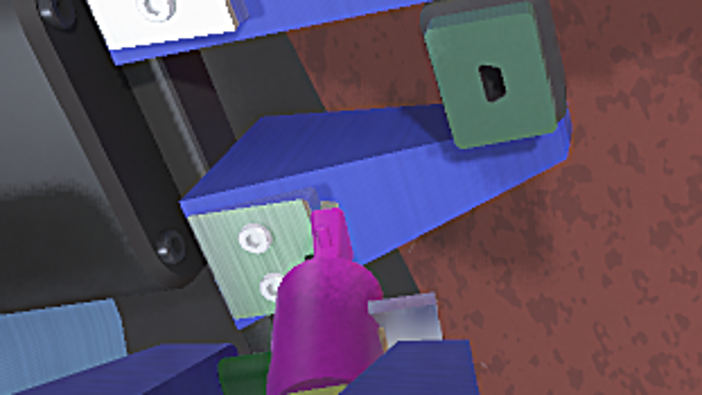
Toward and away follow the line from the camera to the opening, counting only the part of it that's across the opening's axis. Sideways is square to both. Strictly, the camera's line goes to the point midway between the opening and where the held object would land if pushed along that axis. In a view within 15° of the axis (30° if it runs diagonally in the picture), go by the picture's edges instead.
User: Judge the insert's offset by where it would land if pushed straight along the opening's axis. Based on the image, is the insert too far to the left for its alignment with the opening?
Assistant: Yes

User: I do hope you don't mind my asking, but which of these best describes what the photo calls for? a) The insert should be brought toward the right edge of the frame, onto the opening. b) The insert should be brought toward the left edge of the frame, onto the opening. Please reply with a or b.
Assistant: a

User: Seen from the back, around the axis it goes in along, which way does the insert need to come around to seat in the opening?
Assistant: Counterclockwise

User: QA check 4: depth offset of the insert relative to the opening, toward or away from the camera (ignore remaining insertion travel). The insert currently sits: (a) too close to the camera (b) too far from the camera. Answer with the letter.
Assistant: b

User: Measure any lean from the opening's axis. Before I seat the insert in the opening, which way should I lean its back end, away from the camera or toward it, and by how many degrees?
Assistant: Toward the camera, by 2 degrees.

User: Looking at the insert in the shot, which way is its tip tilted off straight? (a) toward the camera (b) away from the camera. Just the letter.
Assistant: a

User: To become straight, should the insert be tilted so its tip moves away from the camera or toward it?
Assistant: It should be tilted so its tip moves away from the camera.

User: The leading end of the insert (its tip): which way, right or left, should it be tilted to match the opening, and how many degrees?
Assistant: Right, 10°
